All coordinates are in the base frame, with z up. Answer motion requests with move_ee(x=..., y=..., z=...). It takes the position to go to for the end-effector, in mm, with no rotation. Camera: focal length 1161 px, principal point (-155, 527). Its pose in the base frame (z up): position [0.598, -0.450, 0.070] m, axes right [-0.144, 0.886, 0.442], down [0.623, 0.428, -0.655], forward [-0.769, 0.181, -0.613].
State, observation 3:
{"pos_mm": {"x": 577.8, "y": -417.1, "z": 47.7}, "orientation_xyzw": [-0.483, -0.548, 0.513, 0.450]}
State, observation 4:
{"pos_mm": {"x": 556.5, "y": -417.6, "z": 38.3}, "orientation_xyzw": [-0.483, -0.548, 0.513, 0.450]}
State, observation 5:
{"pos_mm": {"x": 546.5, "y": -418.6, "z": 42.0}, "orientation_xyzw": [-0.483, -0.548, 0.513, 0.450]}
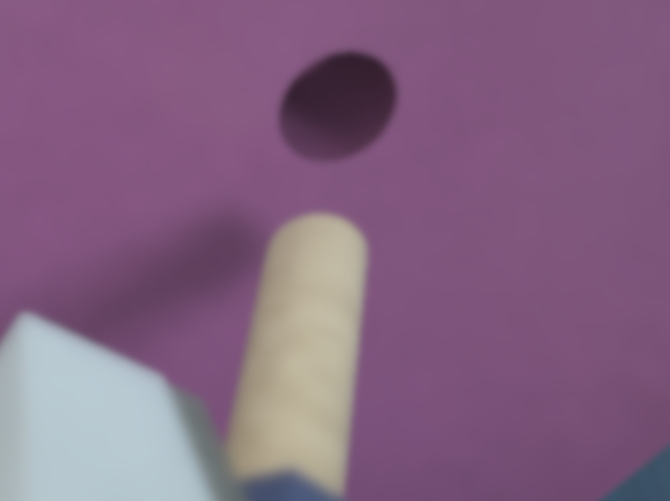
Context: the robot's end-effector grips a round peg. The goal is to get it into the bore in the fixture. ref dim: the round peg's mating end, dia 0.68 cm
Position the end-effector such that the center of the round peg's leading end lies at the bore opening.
move_ee(x=537.8, y=-421.2, z=49.5)
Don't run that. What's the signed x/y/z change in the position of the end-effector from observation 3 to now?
{"x": -31.3, "y": -1.5, "z": -5.7}
